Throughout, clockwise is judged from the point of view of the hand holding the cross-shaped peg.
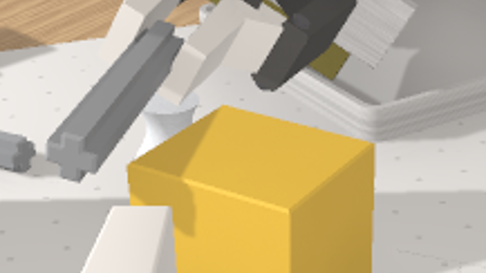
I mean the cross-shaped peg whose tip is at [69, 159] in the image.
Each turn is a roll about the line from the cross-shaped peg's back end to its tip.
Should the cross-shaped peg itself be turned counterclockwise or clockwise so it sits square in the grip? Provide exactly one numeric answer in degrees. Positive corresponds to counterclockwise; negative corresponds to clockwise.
18
